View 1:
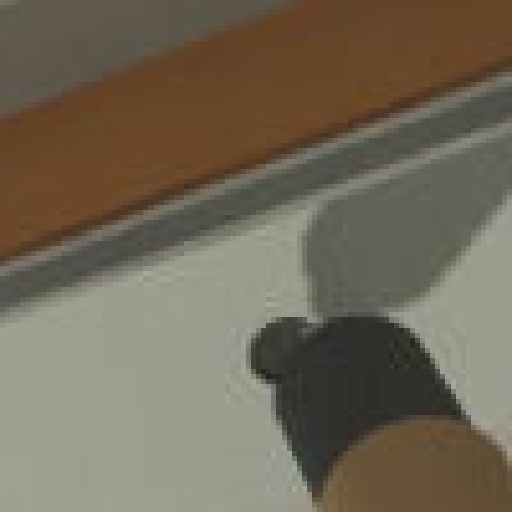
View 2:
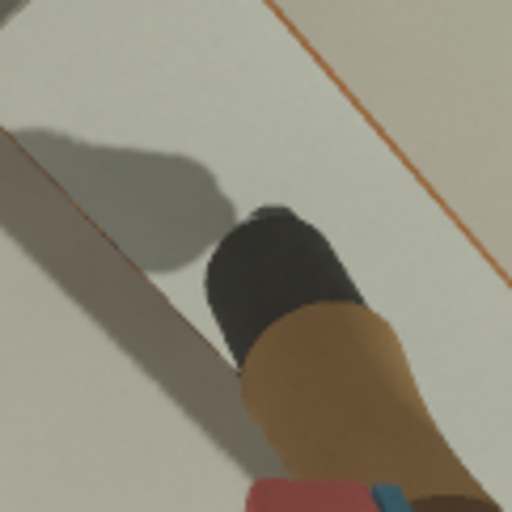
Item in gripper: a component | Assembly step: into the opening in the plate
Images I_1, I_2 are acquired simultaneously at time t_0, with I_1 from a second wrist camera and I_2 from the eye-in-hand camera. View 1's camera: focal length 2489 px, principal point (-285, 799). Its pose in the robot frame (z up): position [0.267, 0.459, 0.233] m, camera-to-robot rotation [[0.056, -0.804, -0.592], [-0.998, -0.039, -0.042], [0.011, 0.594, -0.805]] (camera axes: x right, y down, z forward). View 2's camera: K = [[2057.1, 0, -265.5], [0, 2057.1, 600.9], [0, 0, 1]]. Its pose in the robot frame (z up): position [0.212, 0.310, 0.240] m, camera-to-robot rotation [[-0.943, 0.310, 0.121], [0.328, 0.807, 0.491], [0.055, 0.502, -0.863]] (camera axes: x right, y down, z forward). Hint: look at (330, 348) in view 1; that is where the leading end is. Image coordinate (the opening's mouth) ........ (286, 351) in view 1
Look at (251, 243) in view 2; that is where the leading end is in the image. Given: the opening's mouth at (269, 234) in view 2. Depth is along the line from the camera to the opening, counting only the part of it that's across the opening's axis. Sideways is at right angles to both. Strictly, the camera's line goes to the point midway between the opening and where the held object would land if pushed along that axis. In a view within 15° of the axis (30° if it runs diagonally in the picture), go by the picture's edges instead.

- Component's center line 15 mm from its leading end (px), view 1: (370, 422)
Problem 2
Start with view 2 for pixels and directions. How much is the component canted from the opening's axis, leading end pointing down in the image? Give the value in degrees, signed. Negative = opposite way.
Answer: -2.3
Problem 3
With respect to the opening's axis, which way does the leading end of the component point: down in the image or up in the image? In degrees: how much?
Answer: 2.3° up
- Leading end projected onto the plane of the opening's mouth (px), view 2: (237, 225)
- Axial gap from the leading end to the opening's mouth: 5.3 mm
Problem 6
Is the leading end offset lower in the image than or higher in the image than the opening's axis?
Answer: Higher
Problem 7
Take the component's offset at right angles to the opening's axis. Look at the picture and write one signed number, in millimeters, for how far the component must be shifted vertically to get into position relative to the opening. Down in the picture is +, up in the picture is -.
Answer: +1.1 mm
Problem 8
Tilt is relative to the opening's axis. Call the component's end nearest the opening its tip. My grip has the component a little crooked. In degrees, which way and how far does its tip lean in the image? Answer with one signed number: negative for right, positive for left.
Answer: -3.3°
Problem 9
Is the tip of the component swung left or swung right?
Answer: It's swung right.
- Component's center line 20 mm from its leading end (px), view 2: (296, 326)
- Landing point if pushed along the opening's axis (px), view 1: (317, 320)
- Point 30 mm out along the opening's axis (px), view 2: (361, 348)
